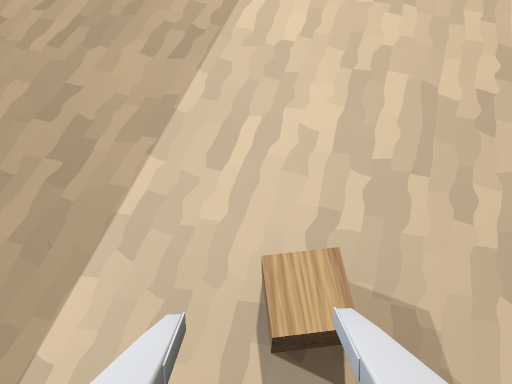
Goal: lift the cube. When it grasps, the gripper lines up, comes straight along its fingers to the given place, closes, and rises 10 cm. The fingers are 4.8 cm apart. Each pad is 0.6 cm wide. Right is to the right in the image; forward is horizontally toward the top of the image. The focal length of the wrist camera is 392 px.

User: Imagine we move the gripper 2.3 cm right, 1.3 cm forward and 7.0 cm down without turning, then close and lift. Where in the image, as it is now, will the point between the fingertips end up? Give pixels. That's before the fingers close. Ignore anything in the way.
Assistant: (307, 327)

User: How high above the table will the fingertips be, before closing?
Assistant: 1.3 cm

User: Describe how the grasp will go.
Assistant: It's held firmly, and lifts cleanly.
